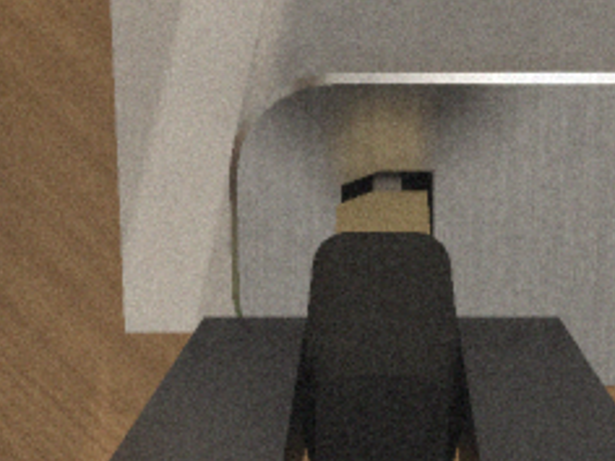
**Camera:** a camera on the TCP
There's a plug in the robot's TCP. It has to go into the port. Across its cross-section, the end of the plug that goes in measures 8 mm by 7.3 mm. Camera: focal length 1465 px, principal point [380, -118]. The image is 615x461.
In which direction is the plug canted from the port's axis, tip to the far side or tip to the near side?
Far side

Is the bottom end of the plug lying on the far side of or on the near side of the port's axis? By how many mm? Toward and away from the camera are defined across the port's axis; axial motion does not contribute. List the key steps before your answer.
Tip at [381, 236], port at [387, 218]
Gap along the axis ≈ 2.2 mm
Pushed straight in, it lands at [381, 224]
Its miss has a component of 6.0 px to the far side
Scale that way ≈ 11.02 px/mm
Offset = 6.0 / 11.02 = 0.5 mm
So: Far side, 0.5 mm

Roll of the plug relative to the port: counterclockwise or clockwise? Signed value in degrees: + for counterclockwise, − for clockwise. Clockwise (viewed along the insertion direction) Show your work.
Across its tip, its midline runs from [337, 236] to [426, 236]
Matched to the port, that would run from [337, 236] to [426, 236]
So it's rolled about 0°
So: 0

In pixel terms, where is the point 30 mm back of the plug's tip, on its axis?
[381, 439]

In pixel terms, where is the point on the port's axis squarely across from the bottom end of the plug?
[387, 230]
